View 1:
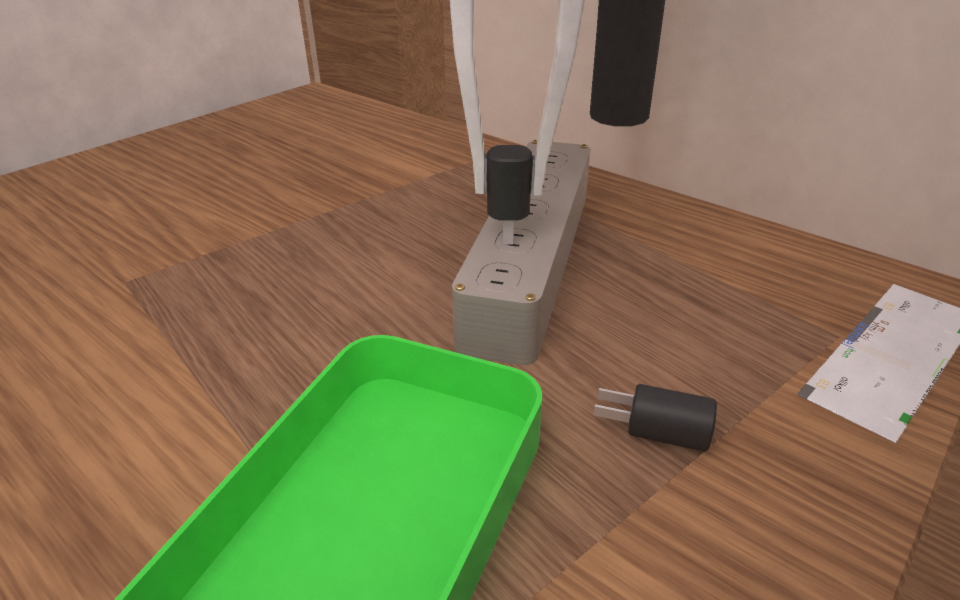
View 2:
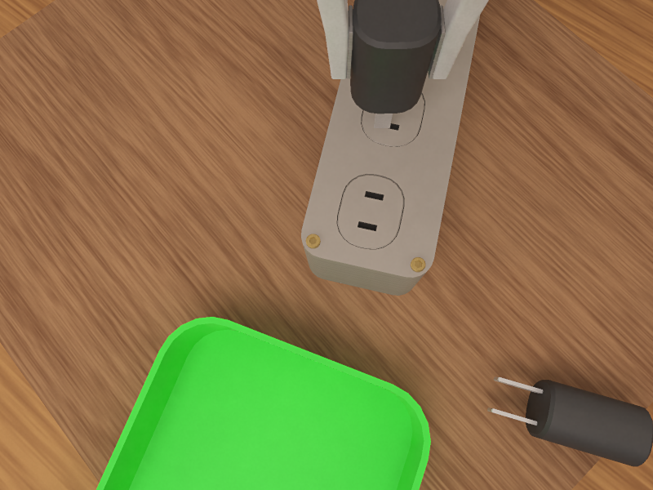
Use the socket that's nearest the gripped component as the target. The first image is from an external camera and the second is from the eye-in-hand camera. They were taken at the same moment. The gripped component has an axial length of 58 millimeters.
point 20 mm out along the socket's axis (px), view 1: (516, 211)
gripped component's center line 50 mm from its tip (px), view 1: (509, 164)
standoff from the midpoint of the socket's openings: 1 mm
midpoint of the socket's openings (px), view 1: (515, 240)
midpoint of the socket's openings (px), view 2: (393, 112)
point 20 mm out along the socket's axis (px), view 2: (398, 84)
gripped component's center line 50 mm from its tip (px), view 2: (394, 29)
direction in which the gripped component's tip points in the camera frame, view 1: [0.01, 0.82, 0.57]
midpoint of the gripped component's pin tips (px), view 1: (507, 238)
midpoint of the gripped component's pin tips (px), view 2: (381, 112)
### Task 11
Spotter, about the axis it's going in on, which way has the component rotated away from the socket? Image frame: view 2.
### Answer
Counterclockwise
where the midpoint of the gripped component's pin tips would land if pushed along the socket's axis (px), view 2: (381, 114)
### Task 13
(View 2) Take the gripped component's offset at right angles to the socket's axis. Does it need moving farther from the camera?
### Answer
Yes.
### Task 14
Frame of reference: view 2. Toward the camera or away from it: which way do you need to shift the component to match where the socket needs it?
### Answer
Away
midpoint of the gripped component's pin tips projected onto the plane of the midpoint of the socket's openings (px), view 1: (507, 240)
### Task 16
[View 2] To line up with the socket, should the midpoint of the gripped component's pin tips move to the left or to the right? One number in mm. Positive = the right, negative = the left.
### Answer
5
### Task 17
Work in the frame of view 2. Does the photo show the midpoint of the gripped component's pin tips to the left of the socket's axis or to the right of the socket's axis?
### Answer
left
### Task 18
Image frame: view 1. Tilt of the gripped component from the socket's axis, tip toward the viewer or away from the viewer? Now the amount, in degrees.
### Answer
0 degrees
